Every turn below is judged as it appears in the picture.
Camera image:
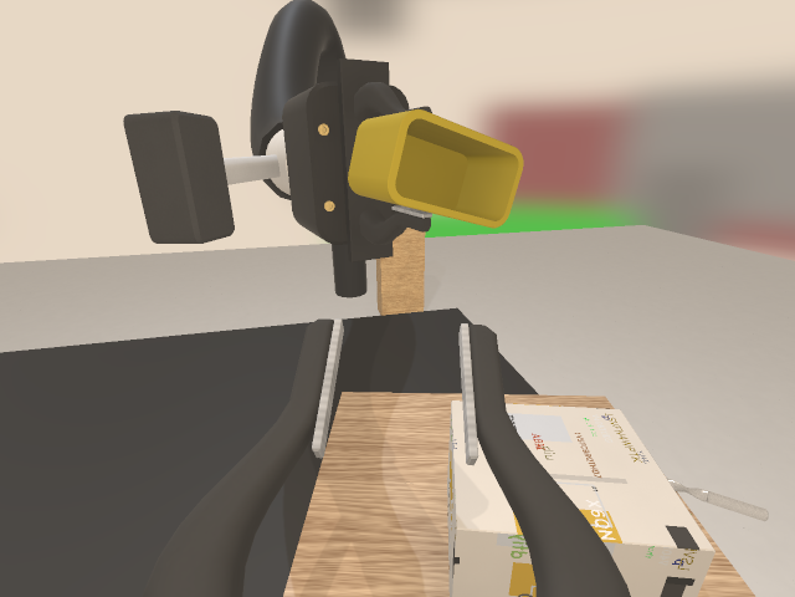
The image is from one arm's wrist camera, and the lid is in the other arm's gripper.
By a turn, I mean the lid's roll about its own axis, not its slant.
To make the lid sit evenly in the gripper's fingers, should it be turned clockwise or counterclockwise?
counterclockwise
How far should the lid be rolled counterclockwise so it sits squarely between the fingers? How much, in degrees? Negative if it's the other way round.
16.3
